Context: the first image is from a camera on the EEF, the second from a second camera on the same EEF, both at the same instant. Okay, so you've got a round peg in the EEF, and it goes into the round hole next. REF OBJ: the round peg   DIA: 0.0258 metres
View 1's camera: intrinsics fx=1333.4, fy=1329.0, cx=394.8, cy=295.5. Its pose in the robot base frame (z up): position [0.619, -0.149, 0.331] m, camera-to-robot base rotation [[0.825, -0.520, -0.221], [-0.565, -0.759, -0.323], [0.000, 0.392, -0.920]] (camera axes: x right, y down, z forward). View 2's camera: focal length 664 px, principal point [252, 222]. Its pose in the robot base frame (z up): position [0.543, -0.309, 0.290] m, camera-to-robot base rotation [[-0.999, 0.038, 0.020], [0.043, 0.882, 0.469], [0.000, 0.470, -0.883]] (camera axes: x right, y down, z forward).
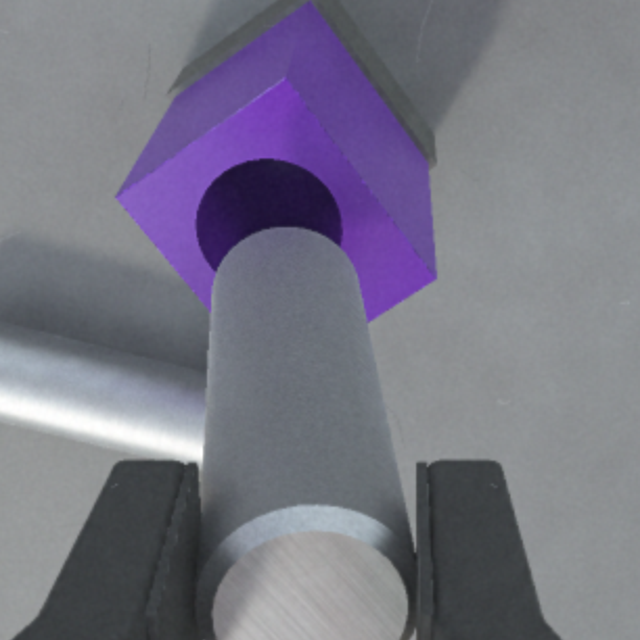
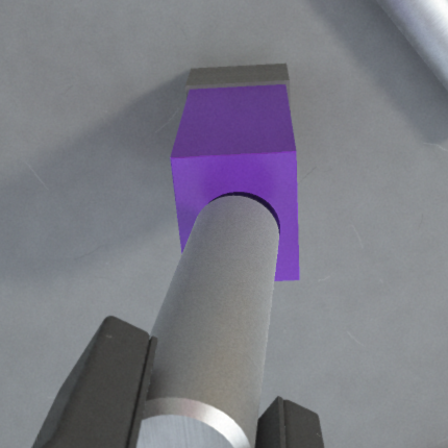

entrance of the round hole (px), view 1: [269, 229]
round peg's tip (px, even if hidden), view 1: [286, 291]
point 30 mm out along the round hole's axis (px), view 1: [253, 291]
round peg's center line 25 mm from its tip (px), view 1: [290, 352]
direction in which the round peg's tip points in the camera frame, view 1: [-0.10, -0.39, 0.92]
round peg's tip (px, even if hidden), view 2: [236, 232]
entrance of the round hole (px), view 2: [238, 229]
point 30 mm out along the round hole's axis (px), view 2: [237, 278]
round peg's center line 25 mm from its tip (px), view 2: [226, 273]
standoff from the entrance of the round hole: 16 mm
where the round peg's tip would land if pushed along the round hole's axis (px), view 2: [237, 209]
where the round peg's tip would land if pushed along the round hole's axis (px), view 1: [292, 259]
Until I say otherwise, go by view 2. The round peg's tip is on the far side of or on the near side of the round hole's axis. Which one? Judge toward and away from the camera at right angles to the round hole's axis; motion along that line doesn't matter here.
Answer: near side
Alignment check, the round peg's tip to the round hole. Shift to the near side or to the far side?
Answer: far side
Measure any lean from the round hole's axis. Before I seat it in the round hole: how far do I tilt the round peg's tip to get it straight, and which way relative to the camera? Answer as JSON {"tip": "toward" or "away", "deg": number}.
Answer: {"tip": "toward", "deg": 3}
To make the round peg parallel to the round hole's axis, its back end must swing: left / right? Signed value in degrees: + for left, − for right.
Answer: -5
